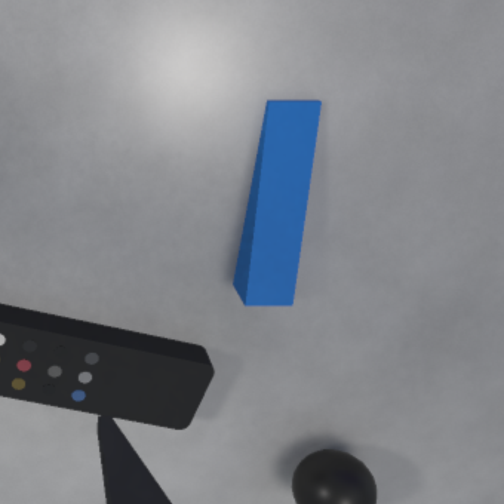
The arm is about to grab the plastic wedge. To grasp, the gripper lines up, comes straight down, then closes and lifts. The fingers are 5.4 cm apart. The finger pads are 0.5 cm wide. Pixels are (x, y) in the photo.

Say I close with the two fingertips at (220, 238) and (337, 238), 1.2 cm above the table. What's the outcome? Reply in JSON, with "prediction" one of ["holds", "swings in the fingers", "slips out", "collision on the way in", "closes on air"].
{"prediction": "holds"}
